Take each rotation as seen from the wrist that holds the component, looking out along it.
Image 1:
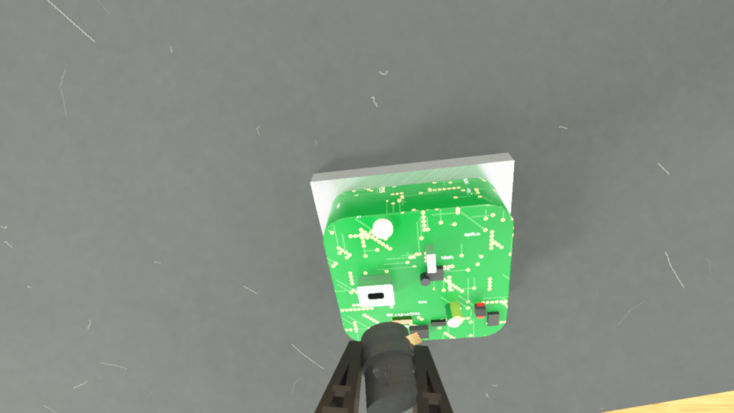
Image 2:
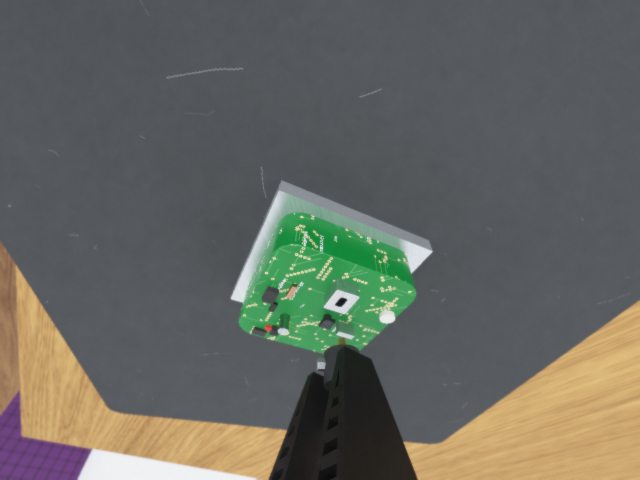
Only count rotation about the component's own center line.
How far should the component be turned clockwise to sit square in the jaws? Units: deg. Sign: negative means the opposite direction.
26
